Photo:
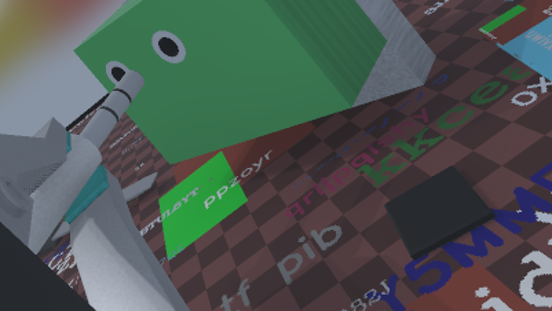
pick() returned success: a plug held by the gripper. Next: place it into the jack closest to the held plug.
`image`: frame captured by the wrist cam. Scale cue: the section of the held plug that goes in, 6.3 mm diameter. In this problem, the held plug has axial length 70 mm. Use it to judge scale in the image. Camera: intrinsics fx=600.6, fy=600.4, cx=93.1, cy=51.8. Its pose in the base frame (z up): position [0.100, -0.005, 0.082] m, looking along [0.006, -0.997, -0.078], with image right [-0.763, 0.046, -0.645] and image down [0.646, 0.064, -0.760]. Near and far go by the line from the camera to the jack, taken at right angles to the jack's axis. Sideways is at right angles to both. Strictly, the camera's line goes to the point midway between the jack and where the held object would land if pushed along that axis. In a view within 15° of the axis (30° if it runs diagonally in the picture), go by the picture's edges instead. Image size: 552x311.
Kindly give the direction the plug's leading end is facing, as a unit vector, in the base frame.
[-0.79, -0.60, 0.10]

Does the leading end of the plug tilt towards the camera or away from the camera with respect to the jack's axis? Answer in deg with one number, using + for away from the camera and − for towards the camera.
-0.9

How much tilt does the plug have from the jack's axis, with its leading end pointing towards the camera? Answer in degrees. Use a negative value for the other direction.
0.9

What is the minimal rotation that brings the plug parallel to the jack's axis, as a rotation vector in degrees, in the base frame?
[3, -4, 0]

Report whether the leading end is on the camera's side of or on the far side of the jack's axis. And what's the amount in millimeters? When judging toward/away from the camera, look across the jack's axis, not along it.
far side, 4.0 mm

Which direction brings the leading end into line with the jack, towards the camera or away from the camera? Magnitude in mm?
towards, 4.0 mm

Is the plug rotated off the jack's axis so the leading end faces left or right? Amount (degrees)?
left, 5.4°

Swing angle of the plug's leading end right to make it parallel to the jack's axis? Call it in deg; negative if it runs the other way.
5.4

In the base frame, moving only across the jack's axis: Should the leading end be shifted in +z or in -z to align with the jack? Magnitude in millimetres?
-z, 0.2 mm

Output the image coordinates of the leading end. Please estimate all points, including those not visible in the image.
(136, 76)

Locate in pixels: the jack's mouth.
(168, 47)

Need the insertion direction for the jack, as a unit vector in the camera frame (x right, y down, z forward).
[0.58, -0.55, 0.60]

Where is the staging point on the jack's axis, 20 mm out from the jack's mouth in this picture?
(132, 85)

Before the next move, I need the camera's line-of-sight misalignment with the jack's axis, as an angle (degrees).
48.1°

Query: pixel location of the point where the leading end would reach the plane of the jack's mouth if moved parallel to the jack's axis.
(160, 51)

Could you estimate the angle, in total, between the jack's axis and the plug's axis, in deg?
5.5°
